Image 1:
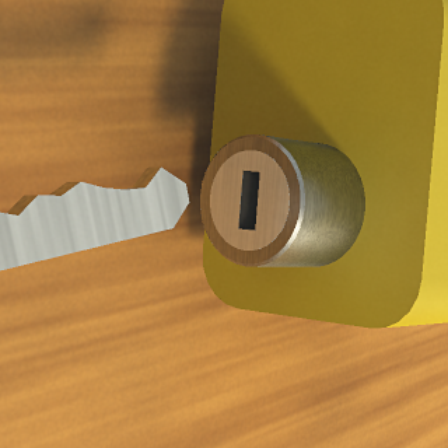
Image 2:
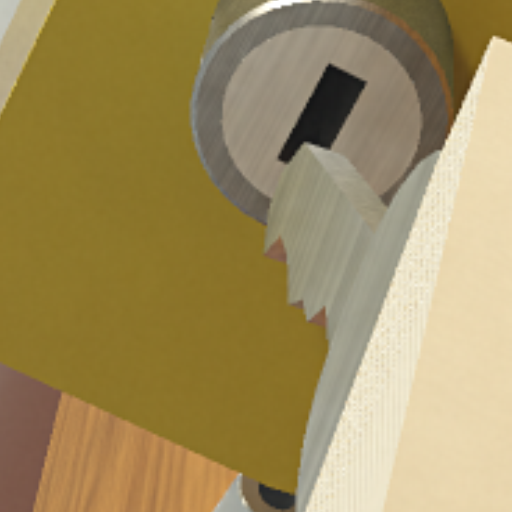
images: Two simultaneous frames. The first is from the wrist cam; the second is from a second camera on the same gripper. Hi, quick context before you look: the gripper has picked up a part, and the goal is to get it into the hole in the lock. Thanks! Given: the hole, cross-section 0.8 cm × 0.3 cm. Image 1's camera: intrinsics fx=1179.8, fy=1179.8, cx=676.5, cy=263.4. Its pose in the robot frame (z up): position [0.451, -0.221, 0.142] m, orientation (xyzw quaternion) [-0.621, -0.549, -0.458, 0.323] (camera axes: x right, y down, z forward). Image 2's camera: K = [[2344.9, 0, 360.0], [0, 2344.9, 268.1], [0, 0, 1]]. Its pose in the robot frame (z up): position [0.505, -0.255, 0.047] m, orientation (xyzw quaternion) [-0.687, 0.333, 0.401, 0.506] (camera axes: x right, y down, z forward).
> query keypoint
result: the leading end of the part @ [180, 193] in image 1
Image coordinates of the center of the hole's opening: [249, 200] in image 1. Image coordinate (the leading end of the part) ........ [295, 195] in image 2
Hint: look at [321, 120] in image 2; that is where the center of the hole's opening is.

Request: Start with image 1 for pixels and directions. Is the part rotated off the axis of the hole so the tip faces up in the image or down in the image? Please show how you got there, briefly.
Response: Tip at [180, 193]
20 mm back along its center line: [29, 225]
If it were straight, that would be at [41, 182]
The difference has a component of 44.1 px down in the image
At about 9.01 px/mm, that's 44.1 / 9.01 = 4.9 mm
Its tail end leans asin(4.9 / 20) = 14° that way, so its tip points up in the image
Final answer: up

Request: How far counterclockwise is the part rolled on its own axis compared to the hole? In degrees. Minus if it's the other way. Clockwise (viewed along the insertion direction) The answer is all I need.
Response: 6

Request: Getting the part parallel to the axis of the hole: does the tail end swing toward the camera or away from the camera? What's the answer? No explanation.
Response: toward

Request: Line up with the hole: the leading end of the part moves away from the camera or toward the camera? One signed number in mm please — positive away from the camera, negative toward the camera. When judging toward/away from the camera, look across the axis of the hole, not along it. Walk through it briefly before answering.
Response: Image 1: tip at [180, 193], hole at [249, 200]
Image 2: tip at [295, 195], hole at [321, 120]
Let g be the gap along the axis, d the offset away from image 1's camera, and s the offset downward in image 1
s ≈ -0.3 mm
In image 1 it looks 8.2 mm out along the axis: 0.67 g + 0.74 d = 8.2
In image 2 it looks -1.0 mm across the axis (right is positive): 0.95 d + 0.31 s = -1.0
Solving: g = 13.3 mm, d = -1.0 mm
Final answer: 1.0
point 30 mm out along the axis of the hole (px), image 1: [60, 187]
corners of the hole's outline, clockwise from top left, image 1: [243, 170], [260, 171], [255, 230], [238, 228]
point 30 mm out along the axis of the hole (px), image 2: [295, 313]
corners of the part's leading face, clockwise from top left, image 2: [282, 172], [321, 185], [308, 218], [269, 205]
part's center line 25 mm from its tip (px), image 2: [369, 304]
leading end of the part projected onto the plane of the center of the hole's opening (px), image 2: [307, 119]
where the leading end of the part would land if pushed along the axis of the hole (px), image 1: [254, 198]

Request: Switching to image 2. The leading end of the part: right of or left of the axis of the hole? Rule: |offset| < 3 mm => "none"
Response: none

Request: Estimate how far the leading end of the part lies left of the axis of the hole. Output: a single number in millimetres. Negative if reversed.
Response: 1.0
